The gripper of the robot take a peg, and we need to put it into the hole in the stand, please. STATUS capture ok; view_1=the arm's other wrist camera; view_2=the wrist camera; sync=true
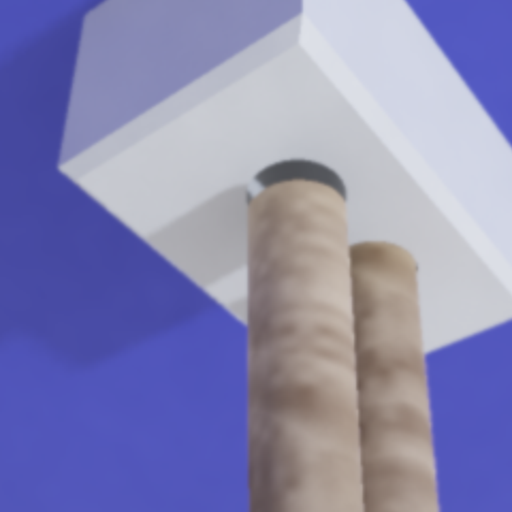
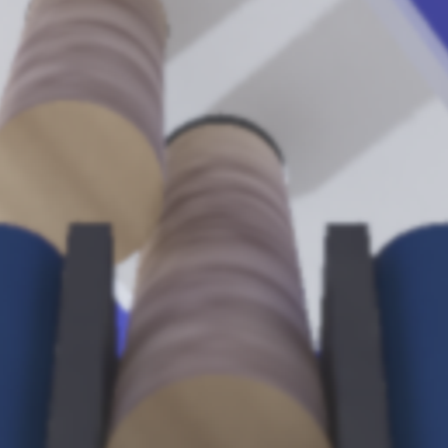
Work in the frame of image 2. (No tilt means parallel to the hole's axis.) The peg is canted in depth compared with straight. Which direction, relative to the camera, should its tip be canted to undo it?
Toward the camera
